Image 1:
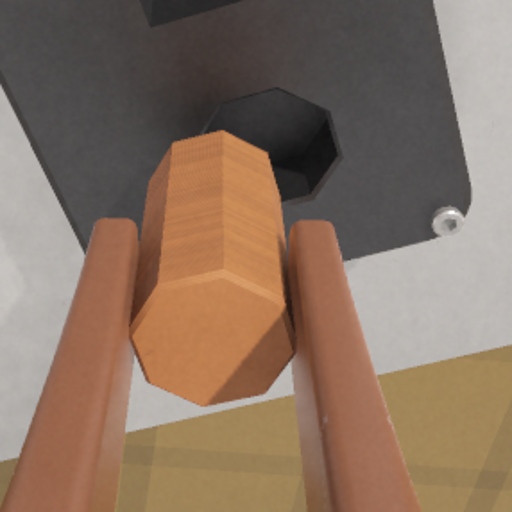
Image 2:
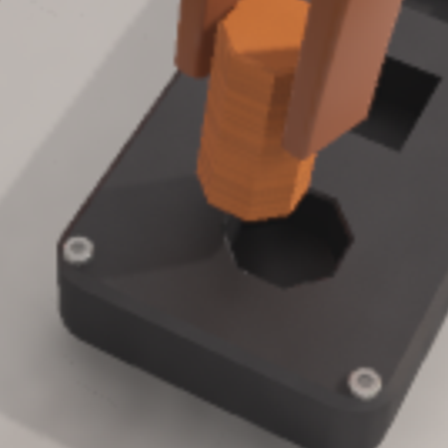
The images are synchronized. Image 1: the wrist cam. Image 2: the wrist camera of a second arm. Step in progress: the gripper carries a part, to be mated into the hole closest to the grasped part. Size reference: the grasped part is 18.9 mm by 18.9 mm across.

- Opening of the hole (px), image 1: (267, 153)
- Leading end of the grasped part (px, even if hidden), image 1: (214, 186)
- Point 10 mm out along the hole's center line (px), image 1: (272, 189)
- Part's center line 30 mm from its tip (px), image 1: (213, 306)
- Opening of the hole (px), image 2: (286, 232)
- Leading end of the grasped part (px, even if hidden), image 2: (251, 182)
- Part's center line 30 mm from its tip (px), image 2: (274, 62)
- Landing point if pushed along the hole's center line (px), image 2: (248, 207)
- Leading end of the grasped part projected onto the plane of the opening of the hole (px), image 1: (213, 158)
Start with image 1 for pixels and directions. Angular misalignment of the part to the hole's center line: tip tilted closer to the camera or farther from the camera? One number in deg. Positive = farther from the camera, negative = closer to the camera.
6
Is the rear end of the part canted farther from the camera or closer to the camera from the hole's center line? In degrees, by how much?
Closer, 6°
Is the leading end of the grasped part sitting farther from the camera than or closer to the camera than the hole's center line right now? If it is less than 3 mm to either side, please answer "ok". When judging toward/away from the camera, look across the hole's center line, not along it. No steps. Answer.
ok
